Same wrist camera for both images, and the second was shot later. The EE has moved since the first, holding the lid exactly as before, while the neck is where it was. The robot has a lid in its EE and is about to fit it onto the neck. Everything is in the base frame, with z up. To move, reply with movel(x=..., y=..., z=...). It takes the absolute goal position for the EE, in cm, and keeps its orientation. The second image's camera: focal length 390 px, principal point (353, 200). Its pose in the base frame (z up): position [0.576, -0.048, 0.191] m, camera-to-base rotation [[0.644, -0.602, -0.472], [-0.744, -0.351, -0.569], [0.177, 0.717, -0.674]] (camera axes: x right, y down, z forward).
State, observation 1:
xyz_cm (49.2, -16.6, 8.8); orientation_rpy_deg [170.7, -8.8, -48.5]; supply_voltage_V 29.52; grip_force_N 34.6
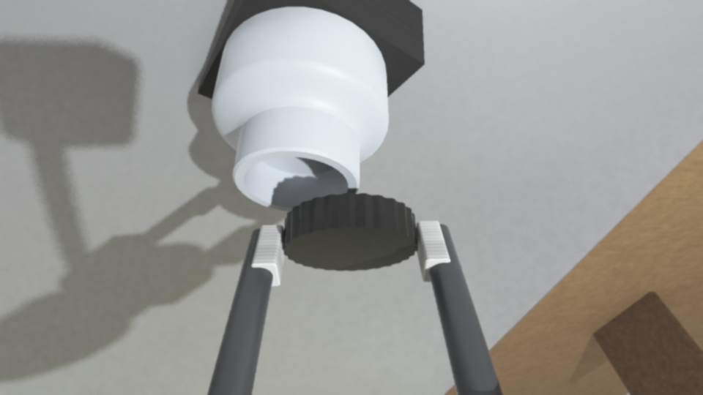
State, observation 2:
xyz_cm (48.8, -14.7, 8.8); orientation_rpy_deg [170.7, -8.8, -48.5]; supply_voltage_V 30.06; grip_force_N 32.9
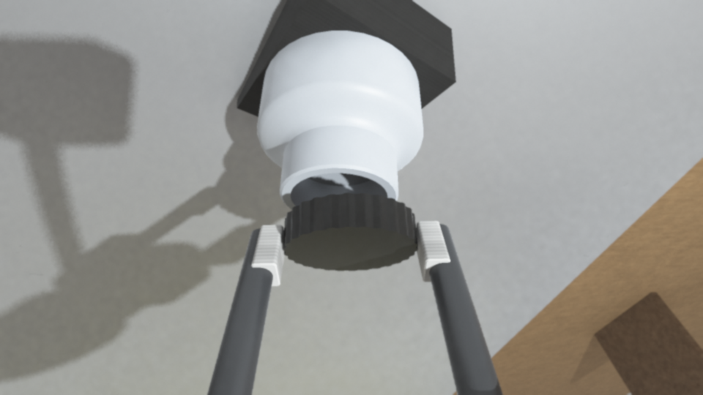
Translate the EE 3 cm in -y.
movel(x=48.8, y=-17.7, z=8.8)
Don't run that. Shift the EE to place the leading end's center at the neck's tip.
movel(x=49.2, y=-13.9, z=8.1)
